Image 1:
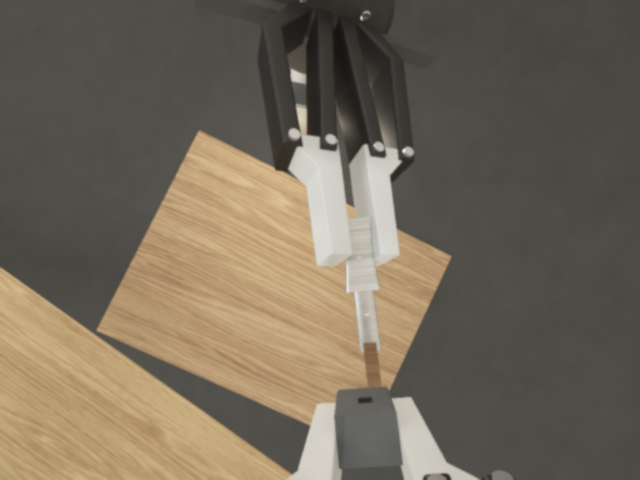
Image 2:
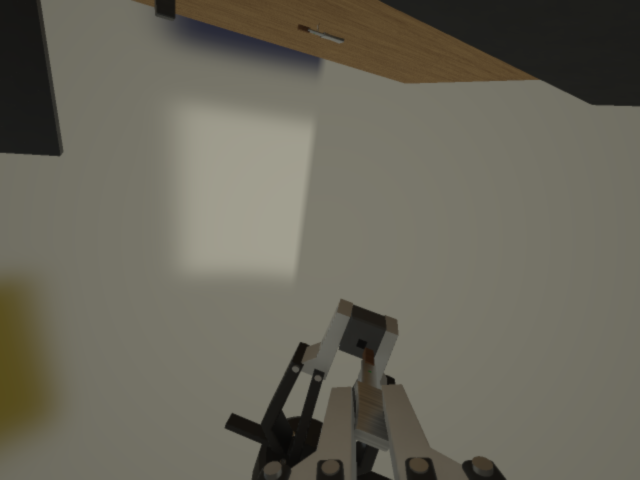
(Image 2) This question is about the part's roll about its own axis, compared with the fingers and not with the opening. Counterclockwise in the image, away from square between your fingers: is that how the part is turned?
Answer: No
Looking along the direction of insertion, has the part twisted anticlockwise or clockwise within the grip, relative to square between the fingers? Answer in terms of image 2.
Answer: clockwise
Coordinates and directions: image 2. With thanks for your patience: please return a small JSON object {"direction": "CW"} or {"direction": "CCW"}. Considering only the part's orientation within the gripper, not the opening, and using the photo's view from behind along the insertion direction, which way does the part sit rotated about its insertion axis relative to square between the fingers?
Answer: {"direction": "CW"}
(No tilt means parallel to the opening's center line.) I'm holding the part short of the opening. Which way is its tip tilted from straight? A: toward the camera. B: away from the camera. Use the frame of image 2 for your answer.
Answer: B
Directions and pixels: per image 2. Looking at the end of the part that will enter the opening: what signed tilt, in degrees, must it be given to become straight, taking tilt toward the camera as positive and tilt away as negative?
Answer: 4°
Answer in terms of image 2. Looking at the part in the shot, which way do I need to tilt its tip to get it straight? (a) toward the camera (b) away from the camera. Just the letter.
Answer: a
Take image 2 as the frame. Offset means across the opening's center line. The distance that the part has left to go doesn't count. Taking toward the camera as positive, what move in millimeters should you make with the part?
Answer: 1.8 mm
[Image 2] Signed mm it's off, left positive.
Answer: -3.6 mm
